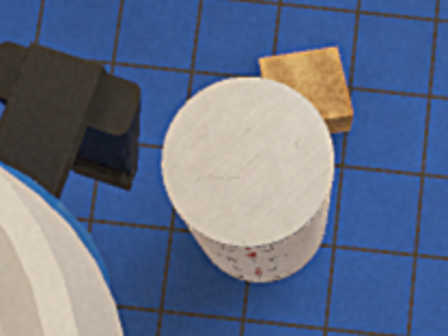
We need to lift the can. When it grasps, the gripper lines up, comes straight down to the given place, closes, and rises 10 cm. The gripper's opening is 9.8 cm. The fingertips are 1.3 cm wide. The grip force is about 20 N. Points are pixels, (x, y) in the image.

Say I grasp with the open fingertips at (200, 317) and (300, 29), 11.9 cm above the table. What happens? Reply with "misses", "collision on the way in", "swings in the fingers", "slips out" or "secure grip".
secure grip
